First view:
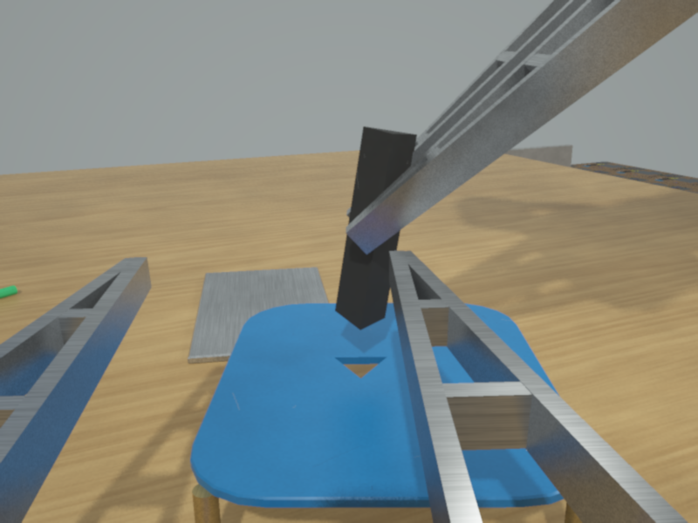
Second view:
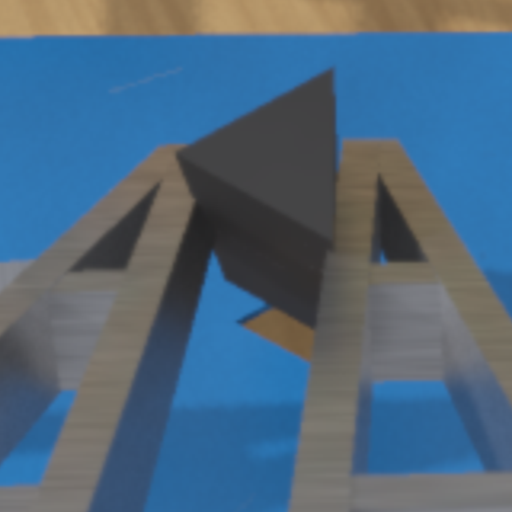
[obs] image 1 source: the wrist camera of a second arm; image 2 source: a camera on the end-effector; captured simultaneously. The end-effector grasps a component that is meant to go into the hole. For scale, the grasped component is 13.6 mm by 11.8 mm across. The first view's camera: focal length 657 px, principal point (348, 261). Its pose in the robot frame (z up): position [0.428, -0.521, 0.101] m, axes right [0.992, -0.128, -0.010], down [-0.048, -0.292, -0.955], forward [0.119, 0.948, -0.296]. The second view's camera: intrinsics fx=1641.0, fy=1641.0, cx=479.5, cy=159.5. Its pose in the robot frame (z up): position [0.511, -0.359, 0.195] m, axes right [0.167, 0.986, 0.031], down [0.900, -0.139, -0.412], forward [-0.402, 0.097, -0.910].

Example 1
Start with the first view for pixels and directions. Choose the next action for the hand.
Tilt the component's top 9 degrees to the left and 2 degrees nearer to the camera, pivoting on its leading end. Then guide it straight in.
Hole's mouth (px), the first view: (360, 363)
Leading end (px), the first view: (360, 319)
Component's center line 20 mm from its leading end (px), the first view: (372, 246)
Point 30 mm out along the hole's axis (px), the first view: (360, 257)
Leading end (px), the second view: (301, 279)
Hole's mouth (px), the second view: (310, 320)
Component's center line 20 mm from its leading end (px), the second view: (294, 237)
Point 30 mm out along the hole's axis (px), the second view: (290, 217)
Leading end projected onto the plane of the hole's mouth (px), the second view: (309, 320)
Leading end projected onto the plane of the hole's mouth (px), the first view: (360, 364)
